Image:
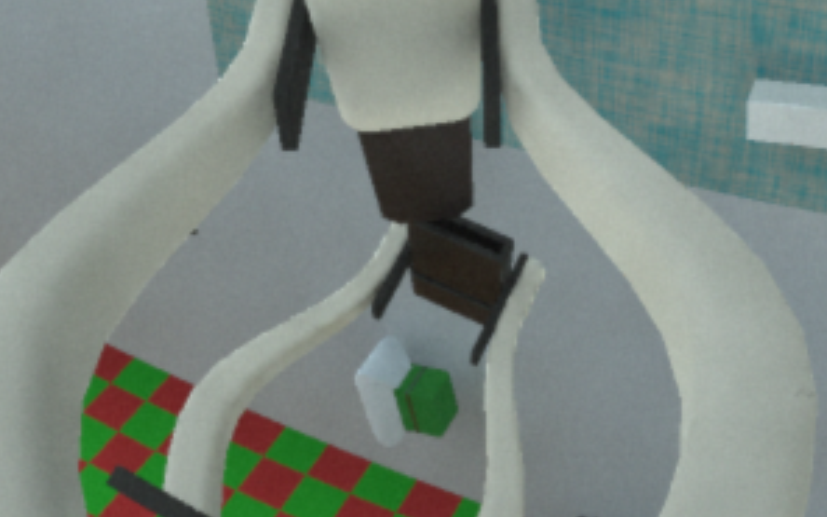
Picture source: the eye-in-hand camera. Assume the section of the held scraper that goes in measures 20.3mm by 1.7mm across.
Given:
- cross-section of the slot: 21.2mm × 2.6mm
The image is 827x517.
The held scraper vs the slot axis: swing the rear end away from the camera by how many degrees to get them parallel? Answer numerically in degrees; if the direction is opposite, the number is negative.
0.9
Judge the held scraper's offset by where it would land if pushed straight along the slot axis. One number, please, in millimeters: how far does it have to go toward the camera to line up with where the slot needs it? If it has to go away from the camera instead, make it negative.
+2 mm
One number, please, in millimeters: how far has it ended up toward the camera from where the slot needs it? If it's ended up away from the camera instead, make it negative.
-2 mm
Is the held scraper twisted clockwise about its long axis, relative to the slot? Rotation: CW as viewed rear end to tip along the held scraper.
no
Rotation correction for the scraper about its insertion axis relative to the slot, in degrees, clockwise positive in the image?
+33.0
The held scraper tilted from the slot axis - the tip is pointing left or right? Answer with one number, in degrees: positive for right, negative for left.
0.7
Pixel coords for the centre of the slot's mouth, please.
[459, 229]
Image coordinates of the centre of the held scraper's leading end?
[429, 219]
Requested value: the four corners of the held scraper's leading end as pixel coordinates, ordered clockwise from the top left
[400, 221], [457, 213], [458, 217], [400, 224]
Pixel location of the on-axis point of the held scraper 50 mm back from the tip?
[416, 139]
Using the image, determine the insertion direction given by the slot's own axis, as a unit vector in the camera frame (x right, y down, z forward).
[0.01, 0.50, 0.87]
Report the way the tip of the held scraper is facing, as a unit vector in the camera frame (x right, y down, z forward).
[0.02, 0.48, 0.87]
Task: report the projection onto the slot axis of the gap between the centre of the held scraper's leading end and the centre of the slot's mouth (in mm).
2 mm
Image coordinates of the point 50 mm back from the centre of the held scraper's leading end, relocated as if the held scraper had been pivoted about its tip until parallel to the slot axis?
[419, 135]
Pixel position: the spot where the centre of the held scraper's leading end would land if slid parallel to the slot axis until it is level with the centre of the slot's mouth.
[429, 221]
